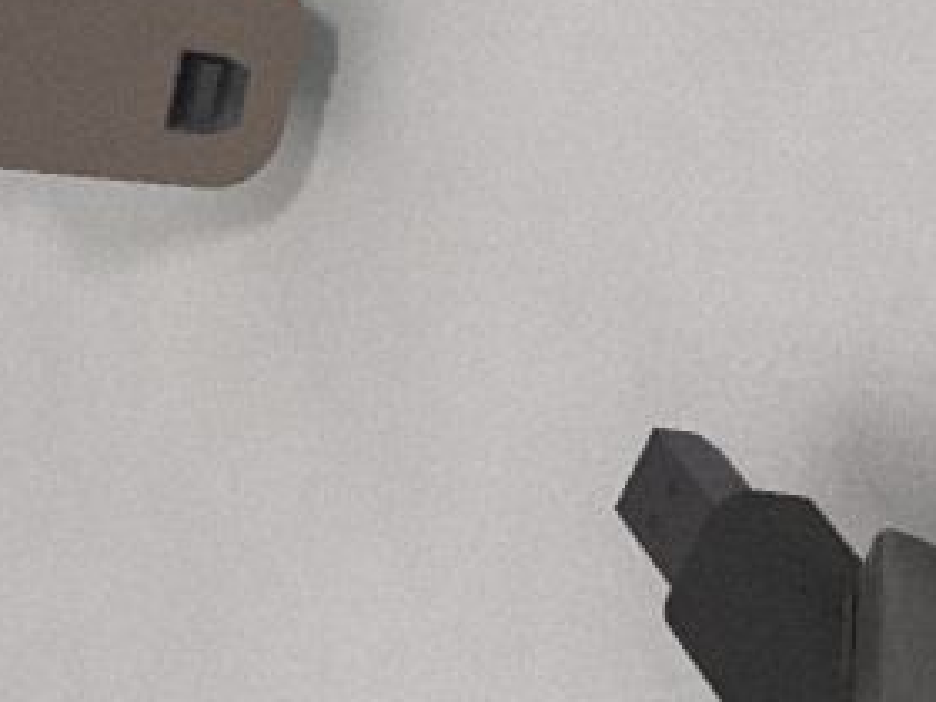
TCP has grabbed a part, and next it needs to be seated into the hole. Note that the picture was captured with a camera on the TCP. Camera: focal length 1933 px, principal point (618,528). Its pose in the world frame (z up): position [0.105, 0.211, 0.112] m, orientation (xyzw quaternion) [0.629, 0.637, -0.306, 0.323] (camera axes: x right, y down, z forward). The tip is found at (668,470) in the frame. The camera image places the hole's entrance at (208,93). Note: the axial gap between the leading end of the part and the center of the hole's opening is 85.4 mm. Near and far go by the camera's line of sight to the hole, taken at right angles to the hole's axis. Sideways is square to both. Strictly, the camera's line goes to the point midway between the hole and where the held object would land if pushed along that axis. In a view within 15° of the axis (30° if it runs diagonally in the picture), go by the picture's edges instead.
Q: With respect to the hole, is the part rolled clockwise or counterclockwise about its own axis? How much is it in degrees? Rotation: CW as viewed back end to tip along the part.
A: clockwise, 4°
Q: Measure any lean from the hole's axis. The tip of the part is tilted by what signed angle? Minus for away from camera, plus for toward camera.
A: -2°
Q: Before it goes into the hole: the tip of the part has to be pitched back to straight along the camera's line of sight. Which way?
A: Toward the lens
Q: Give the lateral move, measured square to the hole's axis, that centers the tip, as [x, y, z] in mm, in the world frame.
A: [0.0, 0.0, 4.9]
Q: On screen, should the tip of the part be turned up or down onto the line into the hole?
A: down
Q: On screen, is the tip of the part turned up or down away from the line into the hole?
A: up
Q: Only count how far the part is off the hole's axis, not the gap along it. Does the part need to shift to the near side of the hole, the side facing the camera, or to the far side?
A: near
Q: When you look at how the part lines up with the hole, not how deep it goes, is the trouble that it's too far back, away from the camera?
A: Yes
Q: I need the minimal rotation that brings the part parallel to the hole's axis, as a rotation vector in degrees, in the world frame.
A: [-5, 3, 6]
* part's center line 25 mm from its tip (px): (819,668)
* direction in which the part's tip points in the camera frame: [-0.42, -0.59, 0.69]
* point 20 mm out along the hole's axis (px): (283,162)
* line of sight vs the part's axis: 46°
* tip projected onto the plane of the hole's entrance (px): (249,98)
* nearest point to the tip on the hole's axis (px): (620,471)
